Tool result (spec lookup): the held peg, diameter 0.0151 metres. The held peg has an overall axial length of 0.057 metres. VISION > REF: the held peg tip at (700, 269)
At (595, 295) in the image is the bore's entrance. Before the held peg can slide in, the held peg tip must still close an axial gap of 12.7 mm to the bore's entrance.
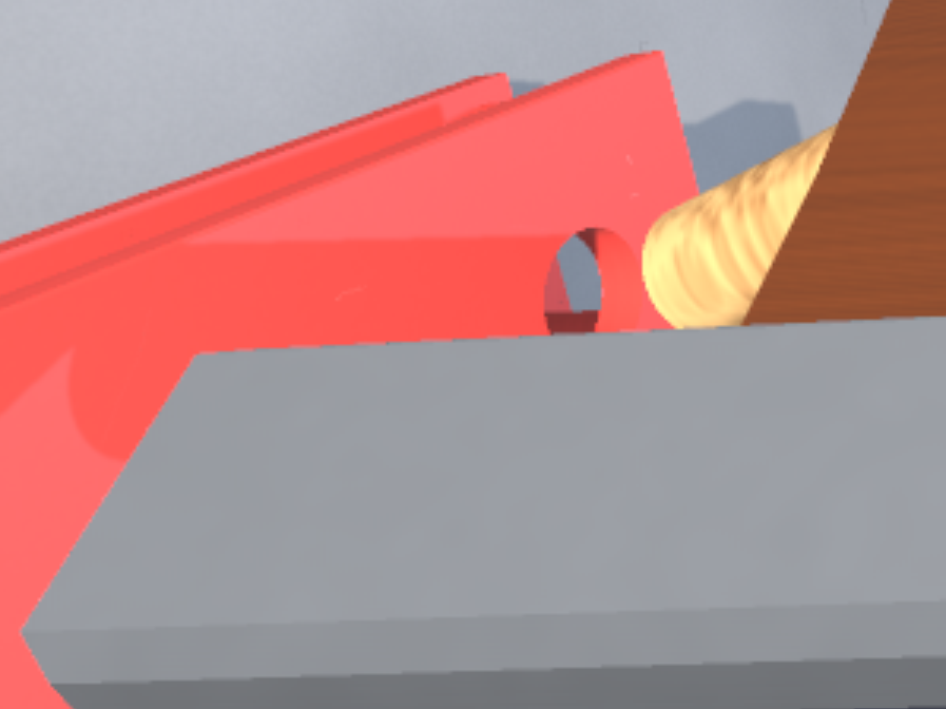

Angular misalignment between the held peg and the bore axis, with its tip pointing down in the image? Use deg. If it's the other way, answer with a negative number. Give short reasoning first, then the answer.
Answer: Tip at (700, 269)
10 mm back along its center line: (754, 245)
If it were straight, that would be at (772, 267)
The difference has a component of 22.0 px up in the image
At about 9.41 px/mm, that's 22.0 / 9.41 = 2.3 mm
Its back end leans asin(2.3 / 10) = 13° that way, so its tip points down in the image
So: 13
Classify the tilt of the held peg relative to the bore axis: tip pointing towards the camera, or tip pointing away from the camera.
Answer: Away
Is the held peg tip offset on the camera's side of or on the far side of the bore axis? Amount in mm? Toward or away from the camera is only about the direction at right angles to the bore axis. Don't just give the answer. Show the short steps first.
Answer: Tip at (700, 269), bore at (595, 295)
Gap along the axis ≈ 12.7 mm
Pushed straight in, it lands at (616, 273)
Its miss has a component of 20.3 px away from the camera
Scale that way ≈ 6.25 px/mm
Offset = 20.3 / 6.25 = 3.2 mm
So: 3.2 mm to the far side
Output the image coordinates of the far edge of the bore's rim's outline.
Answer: (642, 293)
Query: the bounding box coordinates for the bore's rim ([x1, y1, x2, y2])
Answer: [543, 227, 642, 365]
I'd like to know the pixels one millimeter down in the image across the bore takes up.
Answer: 9.0
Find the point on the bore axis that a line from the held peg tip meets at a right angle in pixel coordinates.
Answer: (681, 293)
